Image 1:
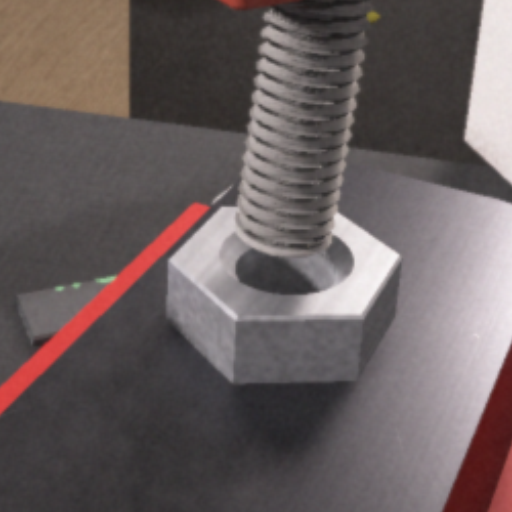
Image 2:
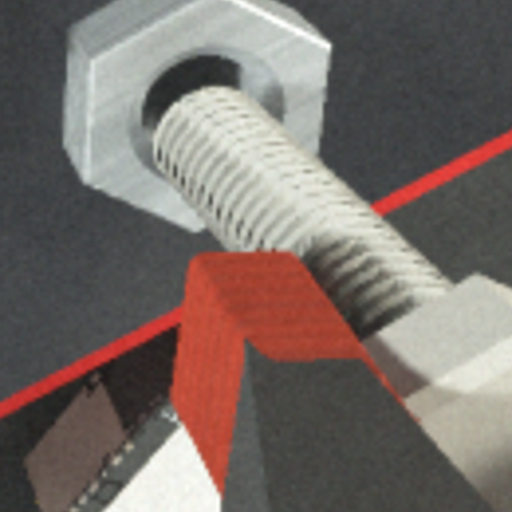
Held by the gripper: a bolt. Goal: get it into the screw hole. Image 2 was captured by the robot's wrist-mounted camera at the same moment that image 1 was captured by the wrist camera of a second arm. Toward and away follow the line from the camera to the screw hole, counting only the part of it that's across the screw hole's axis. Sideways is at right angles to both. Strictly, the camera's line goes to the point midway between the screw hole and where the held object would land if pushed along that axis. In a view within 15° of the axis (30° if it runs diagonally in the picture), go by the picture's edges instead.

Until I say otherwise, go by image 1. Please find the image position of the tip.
(282, 234)

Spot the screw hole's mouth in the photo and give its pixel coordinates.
(286, 256)

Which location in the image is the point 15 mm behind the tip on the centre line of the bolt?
(301, 119)

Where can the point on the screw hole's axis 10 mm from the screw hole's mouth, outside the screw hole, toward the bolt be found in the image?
(291, 183)

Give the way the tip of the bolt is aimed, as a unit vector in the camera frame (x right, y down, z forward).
[-0.13, 0.93, 0.35]

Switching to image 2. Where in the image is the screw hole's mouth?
(206, 116)

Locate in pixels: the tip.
(206, 136)

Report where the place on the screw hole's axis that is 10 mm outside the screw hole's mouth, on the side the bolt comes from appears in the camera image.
(240, 162)

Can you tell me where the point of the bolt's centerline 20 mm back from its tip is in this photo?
(302, 235)

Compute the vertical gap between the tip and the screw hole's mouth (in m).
0.0036

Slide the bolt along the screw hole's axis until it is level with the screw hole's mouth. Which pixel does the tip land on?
(194, 120)

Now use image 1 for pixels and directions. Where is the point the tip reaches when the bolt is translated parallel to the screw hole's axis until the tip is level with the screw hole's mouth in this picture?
(280, 260)

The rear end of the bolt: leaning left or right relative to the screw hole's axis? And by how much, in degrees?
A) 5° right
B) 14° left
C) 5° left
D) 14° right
A

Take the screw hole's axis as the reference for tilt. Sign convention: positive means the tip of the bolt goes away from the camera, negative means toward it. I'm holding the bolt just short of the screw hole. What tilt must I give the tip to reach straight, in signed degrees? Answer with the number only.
4

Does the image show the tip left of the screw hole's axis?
Yes

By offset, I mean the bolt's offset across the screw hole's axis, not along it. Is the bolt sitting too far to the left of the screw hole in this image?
Yes
